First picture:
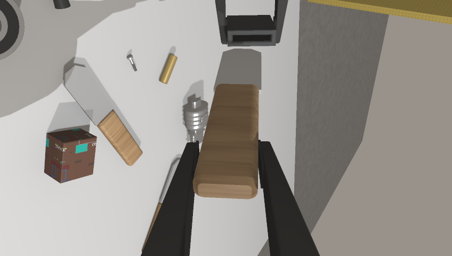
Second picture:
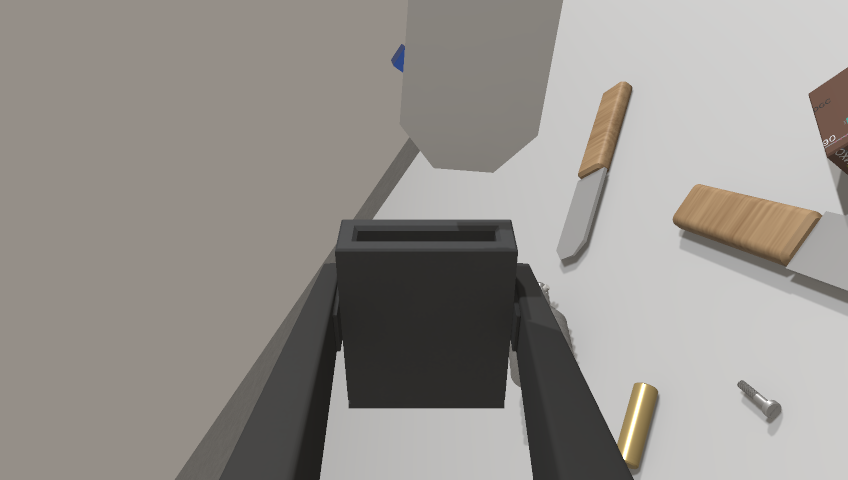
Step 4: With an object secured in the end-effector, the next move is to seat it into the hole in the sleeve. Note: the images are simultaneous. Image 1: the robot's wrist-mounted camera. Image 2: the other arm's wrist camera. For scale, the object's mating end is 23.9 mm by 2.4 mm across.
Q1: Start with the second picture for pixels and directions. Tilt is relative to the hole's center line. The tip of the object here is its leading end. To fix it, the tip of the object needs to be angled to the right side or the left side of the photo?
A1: It needs to be angled to the right side.
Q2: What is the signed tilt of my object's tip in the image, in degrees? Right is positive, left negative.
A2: -5°
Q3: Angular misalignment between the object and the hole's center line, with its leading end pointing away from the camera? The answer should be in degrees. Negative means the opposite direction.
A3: -1
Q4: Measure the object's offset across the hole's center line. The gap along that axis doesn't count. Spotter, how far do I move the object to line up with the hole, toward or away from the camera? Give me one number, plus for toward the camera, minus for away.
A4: +3.9 mm
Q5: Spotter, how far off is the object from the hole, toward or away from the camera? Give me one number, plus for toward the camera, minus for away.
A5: -3.9 mm
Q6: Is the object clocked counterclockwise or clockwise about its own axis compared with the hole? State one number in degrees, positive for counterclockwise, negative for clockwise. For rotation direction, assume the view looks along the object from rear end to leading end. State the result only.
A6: 0
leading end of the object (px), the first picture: (242, 49)
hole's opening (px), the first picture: (251, 38)
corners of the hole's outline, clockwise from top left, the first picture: (232, 35), (271, 35), (270, 41), (232, 41)
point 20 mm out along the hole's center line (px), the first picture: (253, 48)
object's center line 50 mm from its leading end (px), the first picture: (238, 82)
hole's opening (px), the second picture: (426, 233)
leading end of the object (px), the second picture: (463, 169)
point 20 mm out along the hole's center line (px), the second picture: (426, 132)
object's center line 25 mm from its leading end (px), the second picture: (481, 27)
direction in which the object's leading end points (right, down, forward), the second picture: [-0.09, 0.85, 0.52]
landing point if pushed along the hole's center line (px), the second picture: (461, 223)
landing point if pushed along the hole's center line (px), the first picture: (241, 43)
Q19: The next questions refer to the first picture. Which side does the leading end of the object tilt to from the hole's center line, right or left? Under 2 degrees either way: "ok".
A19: right
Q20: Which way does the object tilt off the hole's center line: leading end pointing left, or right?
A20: right
